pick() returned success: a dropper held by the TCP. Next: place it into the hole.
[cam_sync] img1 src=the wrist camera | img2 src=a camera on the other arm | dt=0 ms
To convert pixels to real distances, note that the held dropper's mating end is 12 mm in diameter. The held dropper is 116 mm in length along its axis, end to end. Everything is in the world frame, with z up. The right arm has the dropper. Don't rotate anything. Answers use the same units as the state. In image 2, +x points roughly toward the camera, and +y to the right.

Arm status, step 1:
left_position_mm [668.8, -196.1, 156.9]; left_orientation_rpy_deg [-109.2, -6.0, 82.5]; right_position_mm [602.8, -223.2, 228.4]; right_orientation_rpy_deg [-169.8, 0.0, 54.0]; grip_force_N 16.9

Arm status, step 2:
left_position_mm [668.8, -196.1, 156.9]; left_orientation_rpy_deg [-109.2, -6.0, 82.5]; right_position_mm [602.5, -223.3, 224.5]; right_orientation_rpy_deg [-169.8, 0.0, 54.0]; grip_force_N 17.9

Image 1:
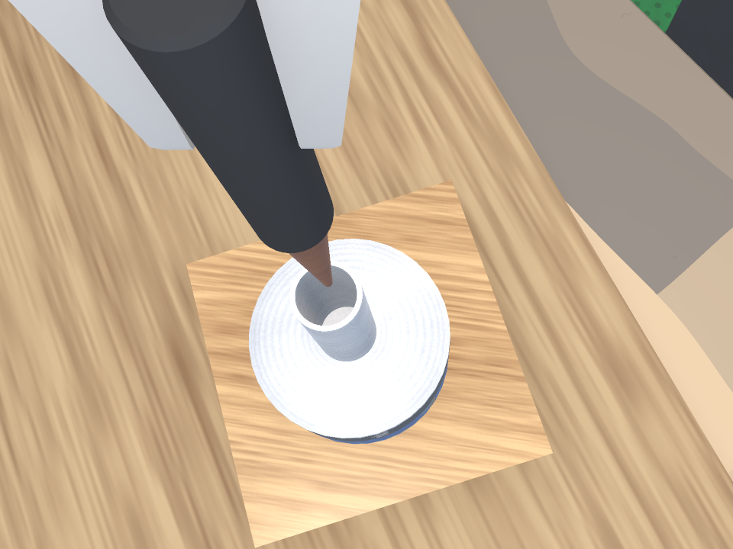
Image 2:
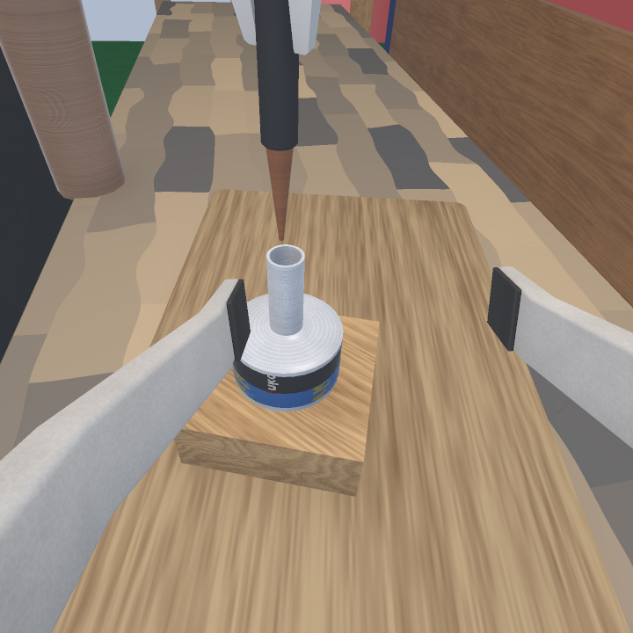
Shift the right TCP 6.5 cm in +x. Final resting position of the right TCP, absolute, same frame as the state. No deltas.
[667.5, -223.3, 224.5]
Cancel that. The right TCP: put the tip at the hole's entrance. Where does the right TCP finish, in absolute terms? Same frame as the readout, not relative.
[602.9, -221.3, 214.9]
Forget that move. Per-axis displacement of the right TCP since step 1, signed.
[-0.3, -0.1, -3.9]
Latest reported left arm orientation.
[-109.2, -6.0, 82.5]
